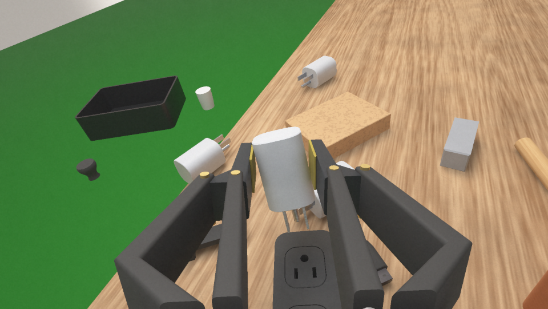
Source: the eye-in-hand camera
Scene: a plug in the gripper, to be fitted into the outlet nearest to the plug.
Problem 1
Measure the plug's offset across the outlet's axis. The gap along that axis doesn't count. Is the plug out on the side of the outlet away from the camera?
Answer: Yes

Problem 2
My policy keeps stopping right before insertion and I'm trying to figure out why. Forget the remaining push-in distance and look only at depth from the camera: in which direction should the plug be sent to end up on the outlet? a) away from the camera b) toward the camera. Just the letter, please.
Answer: b

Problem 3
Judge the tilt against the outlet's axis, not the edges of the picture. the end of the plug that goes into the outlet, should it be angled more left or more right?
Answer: left

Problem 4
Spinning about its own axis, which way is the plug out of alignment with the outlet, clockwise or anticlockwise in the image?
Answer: It's out anticlockwise.

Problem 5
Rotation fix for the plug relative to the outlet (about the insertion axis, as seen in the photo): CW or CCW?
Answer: CW

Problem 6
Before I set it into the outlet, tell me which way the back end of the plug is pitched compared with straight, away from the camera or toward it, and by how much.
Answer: Away from the camera by 24.5°

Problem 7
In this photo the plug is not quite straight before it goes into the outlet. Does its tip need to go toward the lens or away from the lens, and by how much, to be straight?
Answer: Away from the lens, 24.5°
